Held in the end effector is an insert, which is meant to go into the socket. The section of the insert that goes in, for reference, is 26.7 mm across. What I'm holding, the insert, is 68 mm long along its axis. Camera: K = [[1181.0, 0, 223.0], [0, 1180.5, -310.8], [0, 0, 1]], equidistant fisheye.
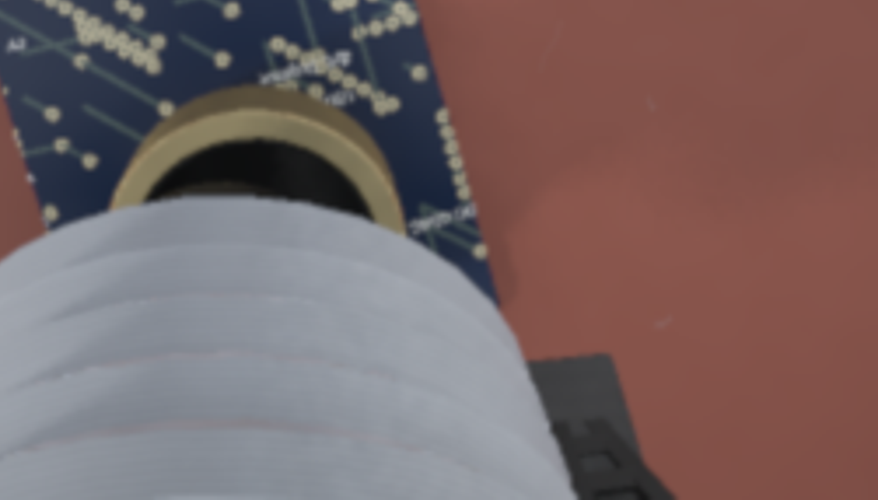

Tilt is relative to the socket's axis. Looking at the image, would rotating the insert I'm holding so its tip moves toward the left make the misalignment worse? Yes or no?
Yes
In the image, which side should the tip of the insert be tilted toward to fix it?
Right
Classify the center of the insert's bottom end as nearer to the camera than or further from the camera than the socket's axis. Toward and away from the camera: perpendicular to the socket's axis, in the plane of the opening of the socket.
Further
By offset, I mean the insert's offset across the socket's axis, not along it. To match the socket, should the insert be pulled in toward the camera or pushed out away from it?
Pulled in
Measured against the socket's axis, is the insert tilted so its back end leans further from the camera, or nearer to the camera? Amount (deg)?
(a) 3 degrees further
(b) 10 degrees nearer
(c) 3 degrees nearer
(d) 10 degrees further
d
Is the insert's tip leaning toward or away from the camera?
It's leaning toward the camera.
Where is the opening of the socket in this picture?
[254, 253]
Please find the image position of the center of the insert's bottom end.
[223, 274]
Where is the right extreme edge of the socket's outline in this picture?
[370, 265]
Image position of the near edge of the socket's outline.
[269, 145]
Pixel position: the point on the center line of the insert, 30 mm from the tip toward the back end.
[223, 432]
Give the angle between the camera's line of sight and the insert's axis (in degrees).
32 degrees
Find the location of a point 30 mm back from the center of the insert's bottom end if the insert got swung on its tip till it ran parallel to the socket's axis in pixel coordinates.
[203, 388]
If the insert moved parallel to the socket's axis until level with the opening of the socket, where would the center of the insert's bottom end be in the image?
[225, 263]
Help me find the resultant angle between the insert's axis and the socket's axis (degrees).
11 degrees
